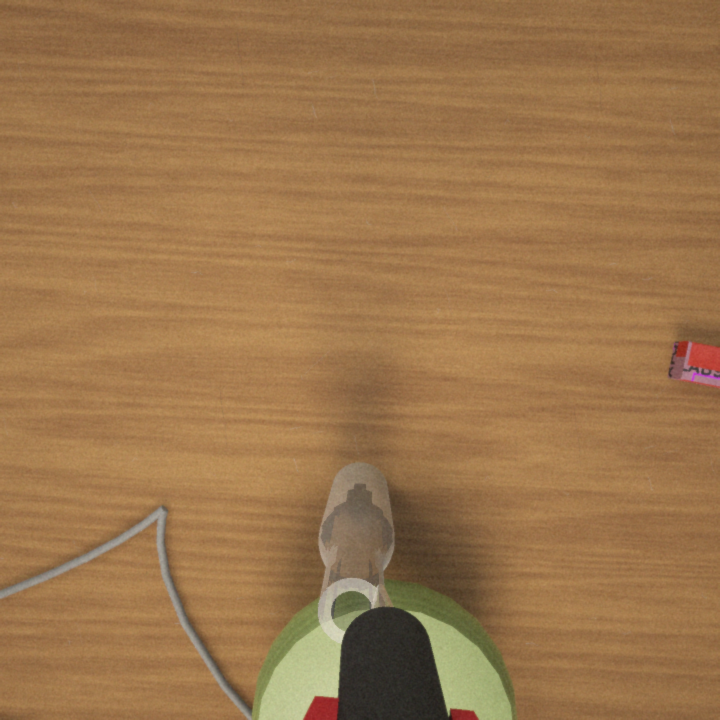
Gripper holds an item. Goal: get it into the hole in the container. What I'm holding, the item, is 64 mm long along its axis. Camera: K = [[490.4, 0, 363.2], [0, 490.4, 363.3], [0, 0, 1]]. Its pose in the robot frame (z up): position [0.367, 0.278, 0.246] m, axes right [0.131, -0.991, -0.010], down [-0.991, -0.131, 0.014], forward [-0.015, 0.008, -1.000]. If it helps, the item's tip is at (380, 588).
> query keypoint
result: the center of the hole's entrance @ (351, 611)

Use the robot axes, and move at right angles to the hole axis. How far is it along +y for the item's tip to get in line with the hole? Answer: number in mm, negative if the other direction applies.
+6.5

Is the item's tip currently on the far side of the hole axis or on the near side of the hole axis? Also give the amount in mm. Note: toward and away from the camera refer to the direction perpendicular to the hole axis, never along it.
7.2 mm to the near side

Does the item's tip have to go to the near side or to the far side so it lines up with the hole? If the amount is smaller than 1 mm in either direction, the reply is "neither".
far side

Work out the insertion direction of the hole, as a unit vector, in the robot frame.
[0.00, 0.00, -1.00]

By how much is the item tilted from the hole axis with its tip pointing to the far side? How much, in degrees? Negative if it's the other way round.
-0.6

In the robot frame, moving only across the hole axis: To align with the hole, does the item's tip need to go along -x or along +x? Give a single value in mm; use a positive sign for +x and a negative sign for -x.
-8.0

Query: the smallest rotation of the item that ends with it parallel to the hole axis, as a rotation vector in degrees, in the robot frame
[-1, 0, 0]

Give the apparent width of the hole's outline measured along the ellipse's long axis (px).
42

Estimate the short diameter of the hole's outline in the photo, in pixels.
41

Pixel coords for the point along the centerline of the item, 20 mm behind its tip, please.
(384, 632)

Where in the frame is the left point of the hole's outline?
(330, 611)

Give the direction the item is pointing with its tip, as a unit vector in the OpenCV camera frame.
[-0.01, -0.02, 1.00]

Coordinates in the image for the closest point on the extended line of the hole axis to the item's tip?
(351, 615)

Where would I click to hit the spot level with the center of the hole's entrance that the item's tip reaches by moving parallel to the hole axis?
(380, 585)

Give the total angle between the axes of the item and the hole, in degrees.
1.2
